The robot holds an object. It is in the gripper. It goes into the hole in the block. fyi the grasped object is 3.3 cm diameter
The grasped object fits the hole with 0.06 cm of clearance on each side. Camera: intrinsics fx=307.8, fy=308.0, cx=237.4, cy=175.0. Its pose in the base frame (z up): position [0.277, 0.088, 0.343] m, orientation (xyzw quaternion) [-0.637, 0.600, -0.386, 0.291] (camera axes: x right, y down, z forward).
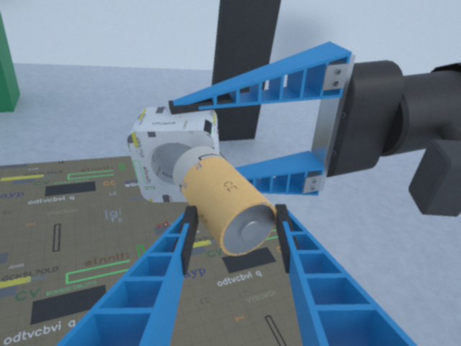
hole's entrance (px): (176, 167)
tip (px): (197, 169)
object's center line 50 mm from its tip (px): (238, 216)
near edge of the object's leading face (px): (200, 145)
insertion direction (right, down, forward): [0.00, -0.62, 0.79]
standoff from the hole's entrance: 0.008 m
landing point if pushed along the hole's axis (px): (199, 161)
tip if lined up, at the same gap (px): (174, 175)
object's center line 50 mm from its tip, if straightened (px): (187, 230)

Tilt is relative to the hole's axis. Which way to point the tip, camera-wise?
Toward the camera.

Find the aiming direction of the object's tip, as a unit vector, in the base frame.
[0.87, 0.49, -0.03]

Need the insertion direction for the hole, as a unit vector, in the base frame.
[1.00, 0.00, 0.10]

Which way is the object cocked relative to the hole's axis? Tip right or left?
left

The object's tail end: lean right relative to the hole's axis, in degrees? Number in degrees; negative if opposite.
+28

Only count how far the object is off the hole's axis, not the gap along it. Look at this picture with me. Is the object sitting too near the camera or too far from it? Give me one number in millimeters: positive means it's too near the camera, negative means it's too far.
+8 mm

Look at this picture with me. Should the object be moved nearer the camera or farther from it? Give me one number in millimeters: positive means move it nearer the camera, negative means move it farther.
-8 mm

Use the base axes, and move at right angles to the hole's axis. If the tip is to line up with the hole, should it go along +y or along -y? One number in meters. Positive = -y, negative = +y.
-0.014
